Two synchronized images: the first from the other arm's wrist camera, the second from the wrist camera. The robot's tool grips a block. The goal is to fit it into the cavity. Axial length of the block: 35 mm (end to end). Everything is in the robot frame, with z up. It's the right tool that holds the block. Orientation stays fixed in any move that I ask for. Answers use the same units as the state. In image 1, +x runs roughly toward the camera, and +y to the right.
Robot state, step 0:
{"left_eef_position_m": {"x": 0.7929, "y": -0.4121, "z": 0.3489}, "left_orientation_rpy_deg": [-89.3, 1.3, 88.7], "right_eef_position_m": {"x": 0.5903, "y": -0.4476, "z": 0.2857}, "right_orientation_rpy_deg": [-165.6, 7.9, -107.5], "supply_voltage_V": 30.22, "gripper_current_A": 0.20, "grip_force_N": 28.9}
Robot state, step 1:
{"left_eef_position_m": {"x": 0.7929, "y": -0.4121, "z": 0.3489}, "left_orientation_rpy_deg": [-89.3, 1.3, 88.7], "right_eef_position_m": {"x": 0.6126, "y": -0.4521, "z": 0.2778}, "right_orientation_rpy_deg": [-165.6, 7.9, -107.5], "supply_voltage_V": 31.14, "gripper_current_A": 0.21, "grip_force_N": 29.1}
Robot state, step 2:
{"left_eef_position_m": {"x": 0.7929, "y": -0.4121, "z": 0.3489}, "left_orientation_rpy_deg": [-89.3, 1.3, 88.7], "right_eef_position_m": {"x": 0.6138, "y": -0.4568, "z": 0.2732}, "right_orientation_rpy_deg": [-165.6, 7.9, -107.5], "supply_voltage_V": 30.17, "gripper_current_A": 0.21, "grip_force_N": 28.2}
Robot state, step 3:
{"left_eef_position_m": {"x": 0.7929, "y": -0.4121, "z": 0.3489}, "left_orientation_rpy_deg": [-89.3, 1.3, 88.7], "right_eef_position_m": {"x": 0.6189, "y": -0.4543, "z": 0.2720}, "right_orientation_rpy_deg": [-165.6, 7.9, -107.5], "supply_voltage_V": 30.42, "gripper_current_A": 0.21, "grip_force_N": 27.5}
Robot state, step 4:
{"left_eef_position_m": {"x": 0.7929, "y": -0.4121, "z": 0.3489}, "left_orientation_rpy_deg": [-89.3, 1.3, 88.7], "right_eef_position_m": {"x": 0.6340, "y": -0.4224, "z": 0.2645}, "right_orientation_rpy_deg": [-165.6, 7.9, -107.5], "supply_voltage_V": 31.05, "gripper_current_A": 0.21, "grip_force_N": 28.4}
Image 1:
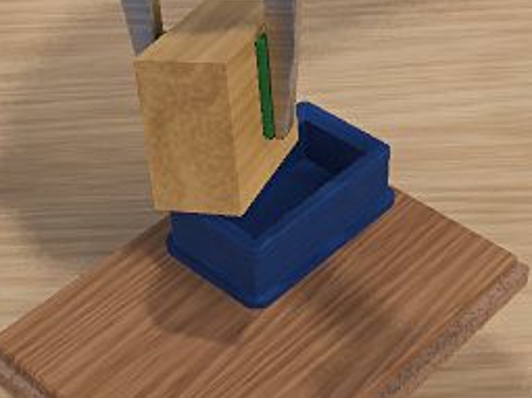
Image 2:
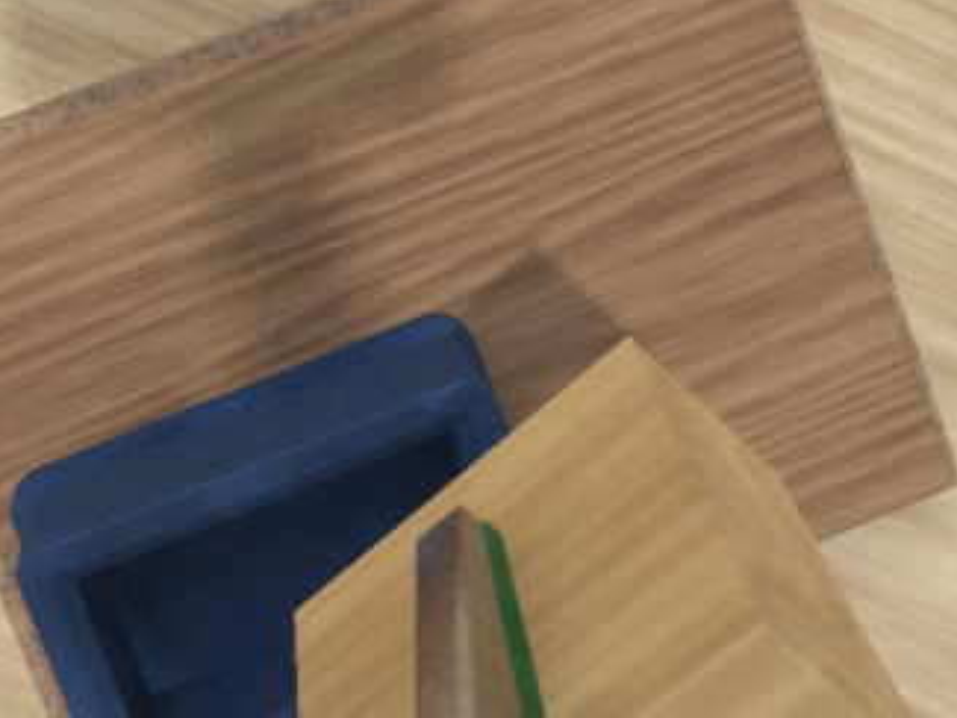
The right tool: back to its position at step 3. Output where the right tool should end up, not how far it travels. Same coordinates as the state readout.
{"x": 0.6189, "y": -0.4543, "z": 0.2720}
